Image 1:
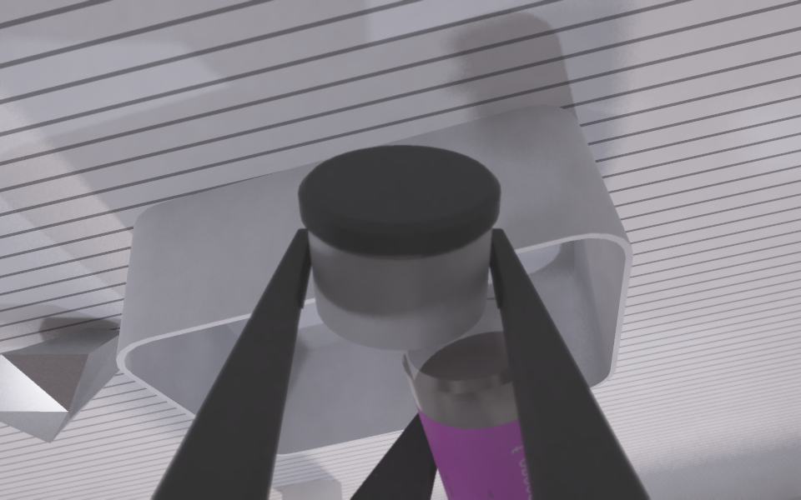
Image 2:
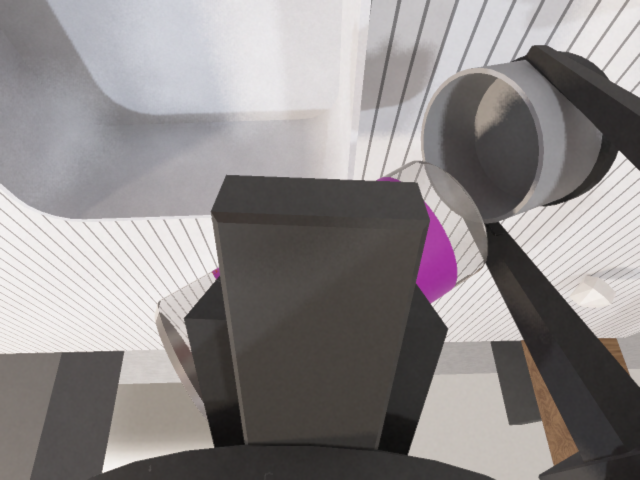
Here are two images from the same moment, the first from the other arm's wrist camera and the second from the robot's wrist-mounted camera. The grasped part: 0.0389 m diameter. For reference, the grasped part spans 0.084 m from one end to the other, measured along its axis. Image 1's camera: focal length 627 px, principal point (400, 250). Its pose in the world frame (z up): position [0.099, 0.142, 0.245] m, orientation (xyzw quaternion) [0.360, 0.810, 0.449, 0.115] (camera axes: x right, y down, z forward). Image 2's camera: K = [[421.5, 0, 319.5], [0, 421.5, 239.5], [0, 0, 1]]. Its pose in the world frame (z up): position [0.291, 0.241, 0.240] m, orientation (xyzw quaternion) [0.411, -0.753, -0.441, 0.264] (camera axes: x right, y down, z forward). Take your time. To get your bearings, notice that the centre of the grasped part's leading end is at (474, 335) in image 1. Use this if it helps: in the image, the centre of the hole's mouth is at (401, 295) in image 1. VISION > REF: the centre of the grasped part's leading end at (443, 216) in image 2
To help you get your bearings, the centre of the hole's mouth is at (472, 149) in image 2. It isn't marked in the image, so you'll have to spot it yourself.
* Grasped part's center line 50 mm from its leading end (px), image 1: (513, 478)
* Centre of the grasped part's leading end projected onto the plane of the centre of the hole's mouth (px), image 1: (475, 312)
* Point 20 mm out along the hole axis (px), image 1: (402, 356)
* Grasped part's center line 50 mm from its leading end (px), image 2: (303, 300)
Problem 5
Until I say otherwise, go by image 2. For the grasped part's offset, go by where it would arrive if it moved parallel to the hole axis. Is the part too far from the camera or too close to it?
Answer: Too far from the camera, by 11.6 mm.
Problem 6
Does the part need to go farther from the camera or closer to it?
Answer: Closer to the camera, by 11.6 mm.
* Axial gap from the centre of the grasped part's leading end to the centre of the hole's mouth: 7.0 mm
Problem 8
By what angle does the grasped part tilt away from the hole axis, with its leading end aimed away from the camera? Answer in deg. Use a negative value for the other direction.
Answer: -10
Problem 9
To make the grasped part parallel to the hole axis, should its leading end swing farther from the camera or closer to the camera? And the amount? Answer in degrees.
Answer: Farther, 10°
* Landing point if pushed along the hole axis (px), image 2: (460, 210)
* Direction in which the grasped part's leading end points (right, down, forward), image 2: [0.84, -0.48, 0.24]
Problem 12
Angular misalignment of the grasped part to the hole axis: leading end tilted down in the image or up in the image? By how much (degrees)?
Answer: Up, 12°
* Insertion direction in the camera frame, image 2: [0.87, -0.28, 0.42]
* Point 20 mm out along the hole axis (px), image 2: (419, 163)
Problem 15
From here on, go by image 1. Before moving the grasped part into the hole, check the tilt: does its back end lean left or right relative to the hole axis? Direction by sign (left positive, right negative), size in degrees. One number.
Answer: -15
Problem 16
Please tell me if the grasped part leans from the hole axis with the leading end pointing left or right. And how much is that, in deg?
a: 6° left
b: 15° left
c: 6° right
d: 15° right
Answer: b
